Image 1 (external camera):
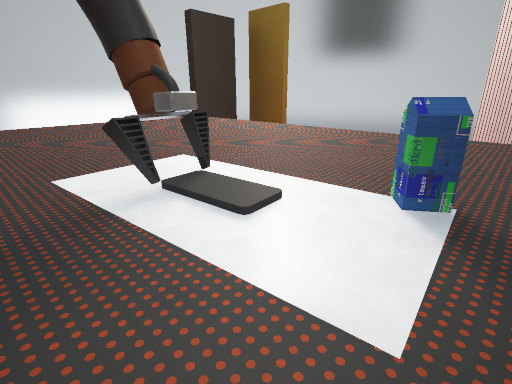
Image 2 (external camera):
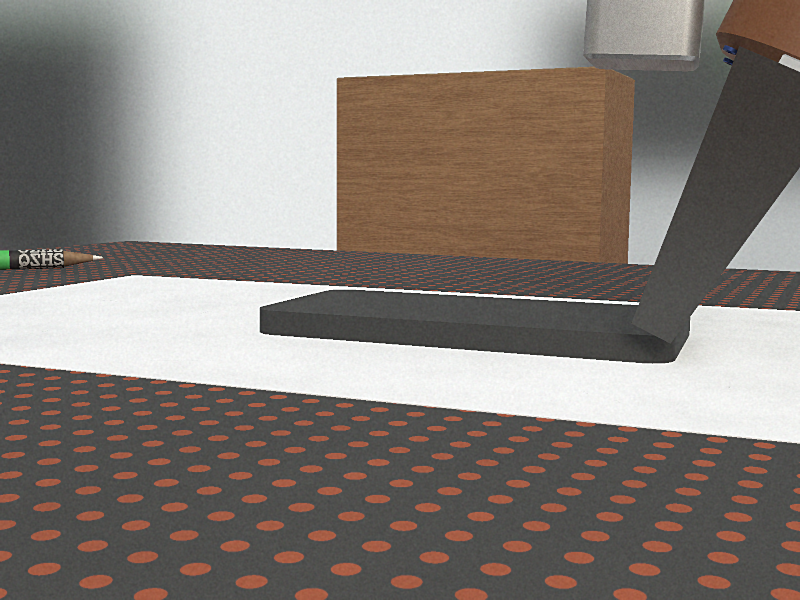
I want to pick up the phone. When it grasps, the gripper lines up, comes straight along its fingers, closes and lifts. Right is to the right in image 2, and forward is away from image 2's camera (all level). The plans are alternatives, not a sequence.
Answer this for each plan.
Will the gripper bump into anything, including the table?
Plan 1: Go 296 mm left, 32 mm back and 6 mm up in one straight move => Yes.
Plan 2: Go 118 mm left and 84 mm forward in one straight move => Yes.
